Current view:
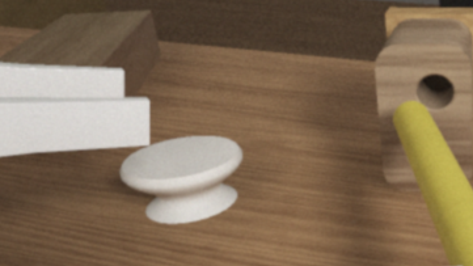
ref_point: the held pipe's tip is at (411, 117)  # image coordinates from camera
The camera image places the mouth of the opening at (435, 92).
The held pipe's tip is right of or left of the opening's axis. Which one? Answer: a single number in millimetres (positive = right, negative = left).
-6.2

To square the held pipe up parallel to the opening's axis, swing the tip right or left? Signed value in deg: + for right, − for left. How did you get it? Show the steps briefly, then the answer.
Tip at (411, 117)
50 mm back along its center line: (440, 179)
If it were straight, that would be at (392, 182)
The difference has a component of 45.6 px right
At about 3.58 px/mm, that's 45.6 / 3.58 = 12.7 mm
Its rear end leans asin(12.7 / 50) = 15° that way, so its tip points left
Answer: 15

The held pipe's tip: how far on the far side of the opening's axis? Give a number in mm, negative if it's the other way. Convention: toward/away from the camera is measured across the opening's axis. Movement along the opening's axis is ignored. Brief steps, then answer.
Tip at (411, 117), opening at (435, 92)
Gap along the axis ≈ 12.3 mm
Pushed straight in, it lands at (414, 106)
Its miss has a component of 18.0 px away from the camera
Scale that way ≈ 2.5 px/mm
Offset = 18.0 / 2.5 = 7.2 mm
Answer: 7.2

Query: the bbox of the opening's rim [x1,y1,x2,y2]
[416, 75, 453, 110]

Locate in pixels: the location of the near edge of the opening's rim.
(439, 75)

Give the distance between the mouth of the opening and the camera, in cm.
22.4 cm

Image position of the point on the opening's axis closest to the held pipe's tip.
(432, 104)

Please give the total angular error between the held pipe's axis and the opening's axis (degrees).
15°
